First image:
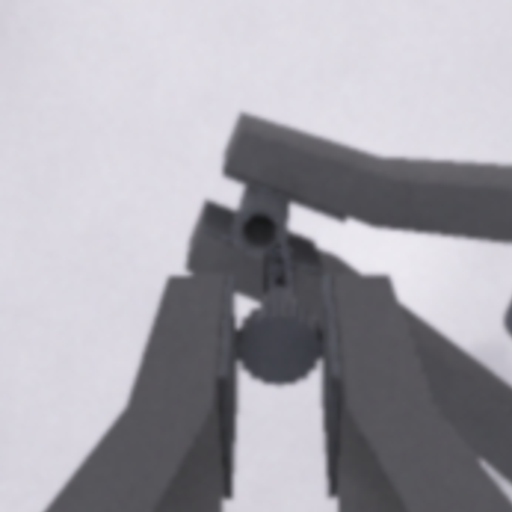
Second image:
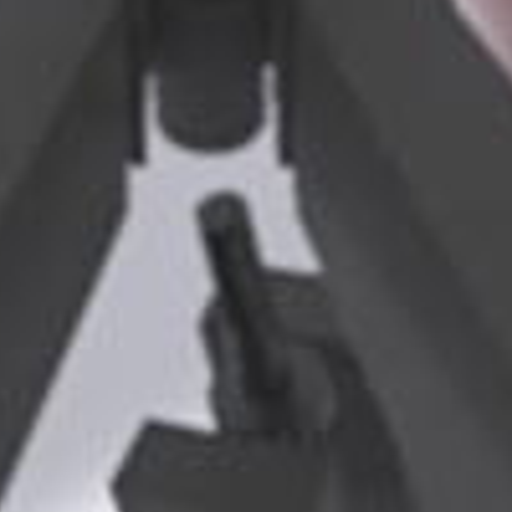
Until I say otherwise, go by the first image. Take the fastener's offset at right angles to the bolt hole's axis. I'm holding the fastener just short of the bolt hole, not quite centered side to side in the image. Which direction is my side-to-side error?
Rightward.
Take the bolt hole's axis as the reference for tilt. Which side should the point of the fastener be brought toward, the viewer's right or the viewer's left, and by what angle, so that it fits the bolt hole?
The viewer's right, 3°
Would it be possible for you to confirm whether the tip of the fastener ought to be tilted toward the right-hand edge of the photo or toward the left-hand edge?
It ought to be tilted toward the right-hand edge.
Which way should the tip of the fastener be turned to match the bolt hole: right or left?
Right
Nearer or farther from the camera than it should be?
farther
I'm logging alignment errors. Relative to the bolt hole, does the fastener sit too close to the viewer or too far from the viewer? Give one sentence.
It sits too far from the viewer.
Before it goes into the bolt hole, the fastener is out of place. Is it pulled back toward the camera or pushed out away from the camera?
Pushed out
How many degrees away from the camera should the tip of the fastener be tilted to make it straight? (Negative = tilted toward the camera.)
12°
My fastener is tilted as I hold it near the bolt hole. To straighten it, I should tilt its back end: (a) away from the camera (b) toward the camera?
b
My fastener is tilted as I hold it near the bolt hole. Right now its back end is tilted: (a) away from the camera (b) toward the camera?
a
